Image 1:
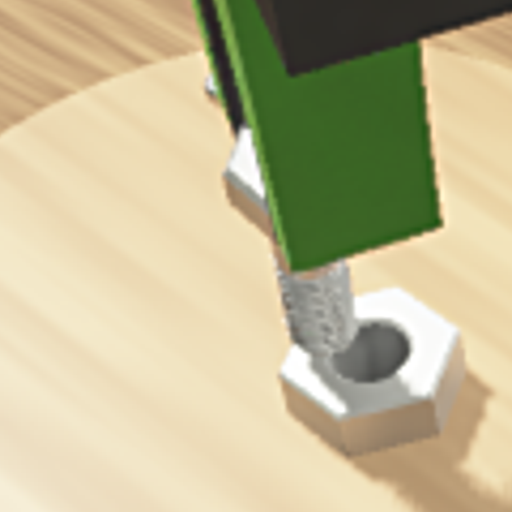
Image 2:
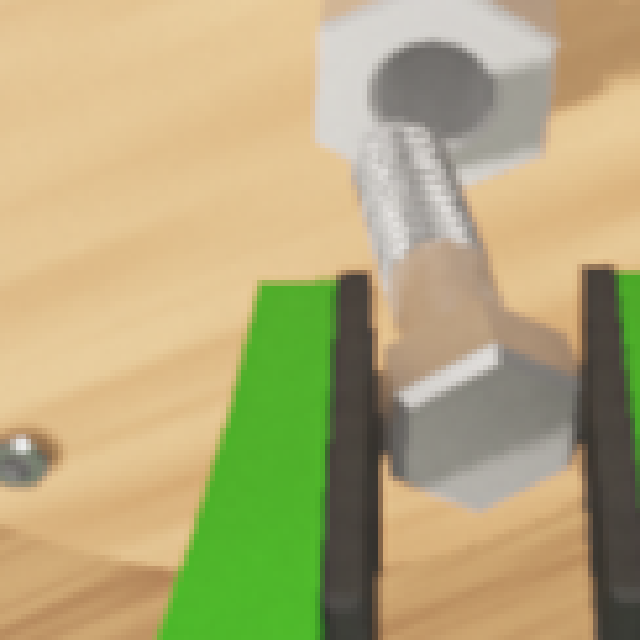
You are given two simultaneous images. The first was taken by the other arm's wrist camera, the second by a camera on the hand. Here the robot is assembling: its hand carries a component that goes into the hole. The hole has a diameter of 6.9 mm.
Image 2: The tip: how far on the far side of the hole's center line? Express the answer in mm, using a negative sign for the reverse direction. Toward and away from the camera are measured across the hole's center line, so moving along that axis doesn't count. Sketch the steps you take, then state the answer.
Image 2: tip at (399, 161), hole at (433, 96)
Image 1: tip at (322, 328), hole at (369, 349)
Let g be the gap along the axis, d the offset away from image 2's camera, and s the offset to the right in image 2
s ≈ -1.7 mm
In image 2 it looks 3.8 mm out along the axis: 0.55 g + 0.84 d + 0.01 s = 3.8
In image 1 it looks 2.5 mm out along the axis: 0.7 g - 0.04 d - 0.71 s = 2.5
Solving: g = 2.0 mm, d = 3.2 mm
Answer: 3.2

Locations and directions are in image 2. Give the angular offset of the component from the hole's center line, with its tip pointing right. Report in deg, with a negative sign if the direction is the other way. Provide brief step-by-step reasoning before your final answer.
Tip at (399, 161)
20 mm back along its center line: (471, 380)
If it were straight, that would be at (383, 388)
The difference has a component of 86.8 px right
At about 19.85 px/mm, that's 86.8 / 19.85 = 4.4 mm
Its rear end leans asin(4.4 / 20) = 13° that way, so its tip points left
Answer: -13
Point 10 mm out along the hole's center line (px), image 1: (350, 264)
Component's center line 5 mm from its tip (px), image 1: (317, 295)
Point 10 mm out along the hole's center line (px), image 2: (428, 198)
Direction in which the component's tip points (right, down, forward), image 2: [-0.18, -0.56, 0.81]
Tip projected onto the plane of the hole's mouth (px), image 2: (400, 141)
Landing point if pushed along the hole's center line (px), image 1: (326, 344)
